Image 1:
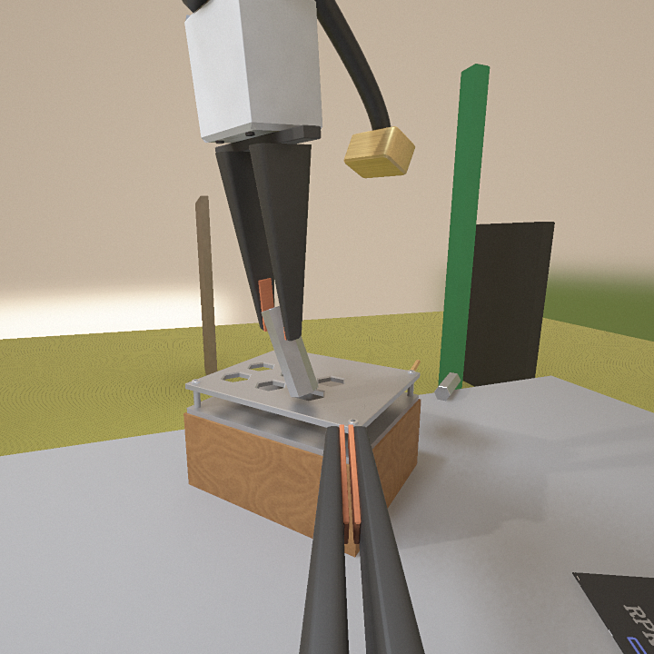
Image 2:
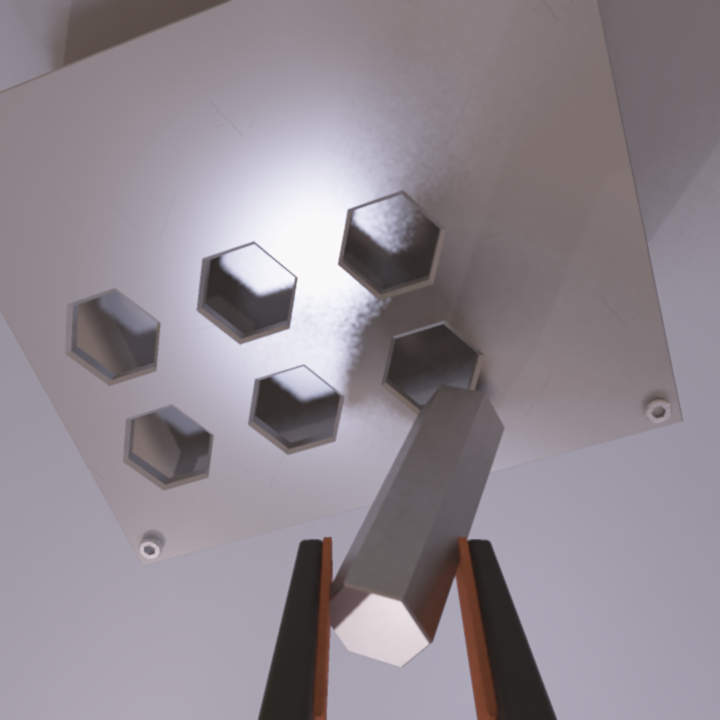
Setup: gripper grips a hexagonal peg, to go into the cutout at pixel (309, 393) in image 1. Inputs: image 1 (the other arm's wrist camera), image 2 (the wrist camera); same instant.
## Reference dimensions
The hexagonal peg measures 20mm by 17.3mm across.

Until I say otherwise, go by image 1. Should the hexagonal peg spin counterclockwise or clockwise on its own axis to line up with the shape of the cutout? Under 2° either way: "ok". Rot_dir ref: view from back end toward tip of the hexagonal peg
counterclockwise
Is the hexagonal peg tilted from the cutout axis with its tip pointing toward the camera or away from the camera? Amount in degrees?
toward, 9°
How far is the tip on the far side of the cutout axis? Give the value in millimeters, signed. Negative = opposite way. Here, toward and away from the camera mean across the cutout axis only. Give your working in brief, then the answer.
Image 1: tip at (304, 392), cutout at (309, 393)
Image 2: tip at (461, 418), cutout at (432, 370)
Let g be the gap along the axis, d the offset away from image 1's camera, and s the offset to the right in image 1
s ≈ -3.1 mm
In image 1 it looks 1.1 mm out along the axis: 0.93 g + 0.37 d = 1.1
In image 2 it looks 11.7 mm out along the axis: 0.4 g - 0.66 d - 0.63 s = 11.7
Solving: g = 5.7 mm, d = -11.3 mm
Answer: -11.3
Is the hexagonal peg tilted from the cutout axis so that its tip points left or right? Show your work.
Tip at (304, 392)
50 mm back along its center line: (280, 322)
If it were straight, that would be at (304, 319)
The difference has a component of 24.6 px left
At about 1.53 px/mm, that's 24.6 / 1.53 = 16.1 mm
Its back end leans asin(16.1 / 50) = 19° that way, so its tip points right
Answer: right
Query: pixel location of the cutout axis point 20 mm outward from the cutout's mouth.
(309, 366)
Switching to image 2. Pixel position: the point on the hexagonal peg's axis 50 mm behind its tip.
(393, 580)
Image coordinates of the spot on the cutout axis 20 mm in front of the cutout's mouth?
(436, 408)
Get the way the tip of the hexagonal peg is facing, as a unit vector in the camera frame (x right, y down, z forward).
[0.35, -0.51, 0.79]
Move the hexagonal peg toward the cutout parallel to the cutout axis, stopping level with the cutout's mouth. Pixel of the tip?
(459, 407)
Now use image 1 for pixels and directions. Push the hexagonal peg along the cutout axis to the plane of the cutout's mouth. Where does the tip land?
(304, 400)
